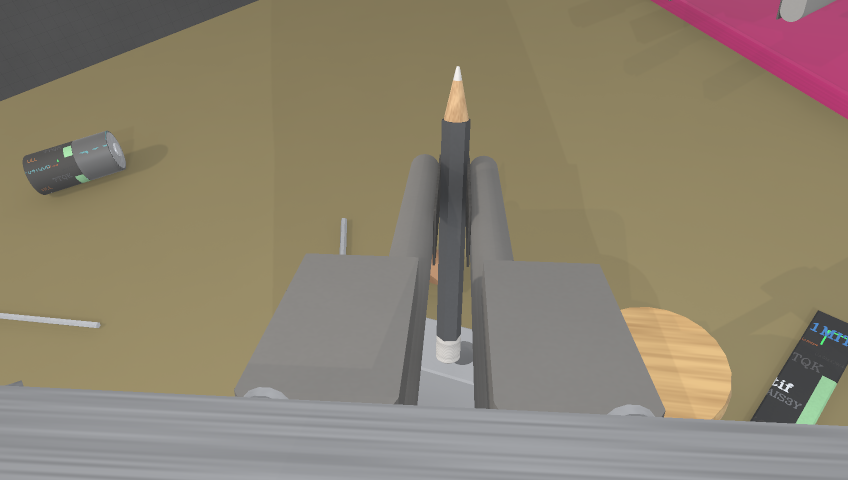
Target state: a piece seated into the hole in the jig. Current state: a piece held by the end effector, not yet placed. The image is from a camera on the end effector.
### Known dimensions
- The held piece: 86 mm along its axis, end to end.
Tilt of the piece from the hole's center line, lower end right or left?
Left
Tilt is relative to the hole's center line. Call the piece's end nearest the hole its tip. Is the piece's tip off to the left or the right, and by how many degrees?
The left, 11°
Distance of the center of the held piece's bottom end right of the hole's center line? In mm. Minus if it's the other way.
-5
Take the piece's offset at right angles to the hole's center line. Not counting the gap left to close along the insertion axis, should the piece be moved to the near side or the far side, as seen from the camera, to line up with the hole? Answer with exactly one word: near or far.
far
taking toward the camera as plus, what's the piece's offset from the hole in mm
+6 mm
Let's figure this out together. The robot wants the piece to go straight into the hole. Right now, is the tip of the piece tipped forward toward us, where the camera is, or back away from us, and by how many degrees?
Forward toward us, 18 degrees.
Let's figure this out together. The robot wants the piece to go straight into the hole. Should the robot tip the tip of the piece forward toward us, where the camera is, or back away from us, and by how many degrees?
Back away from us, 18 degrees.
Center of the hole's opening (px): [463, 352]
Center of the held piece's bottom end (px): [447, 358]
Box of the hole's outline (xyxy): [449, 341, 477, 364]
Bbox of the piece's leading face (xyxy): [439, 353, 456, 363]
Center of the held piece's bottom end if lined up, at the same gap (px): [460, 339]
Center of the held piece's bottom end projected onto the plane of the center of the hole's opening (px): [450, 371]
